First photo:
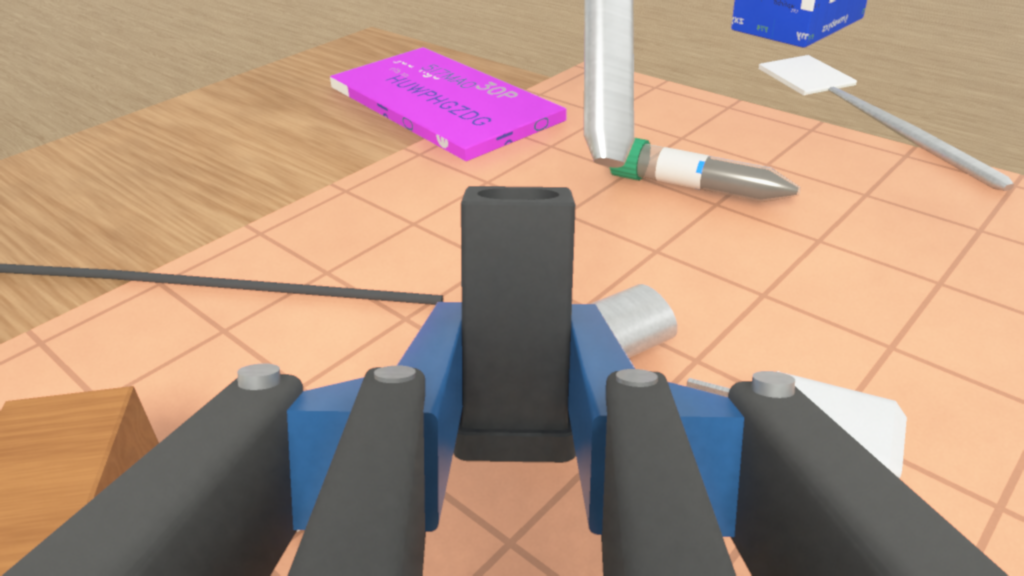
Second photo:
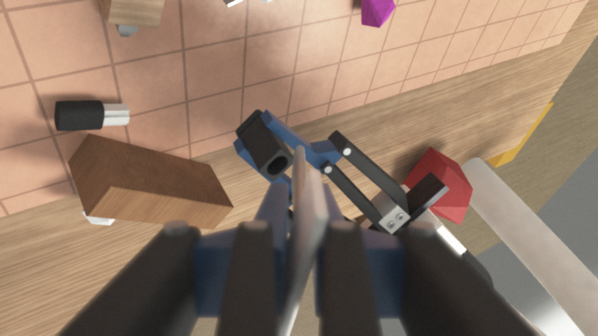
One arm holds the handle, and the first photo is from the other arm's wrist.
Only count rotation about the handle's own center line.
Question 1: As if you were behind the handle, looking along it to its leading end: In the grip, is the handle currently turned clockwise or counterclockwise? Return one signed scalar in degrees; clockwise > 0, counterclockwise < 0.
17
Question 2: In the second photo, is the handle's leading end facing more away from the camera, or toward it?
away
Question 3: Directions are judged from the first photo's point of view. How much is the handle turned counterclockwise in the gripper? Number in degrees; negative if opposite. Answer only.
17
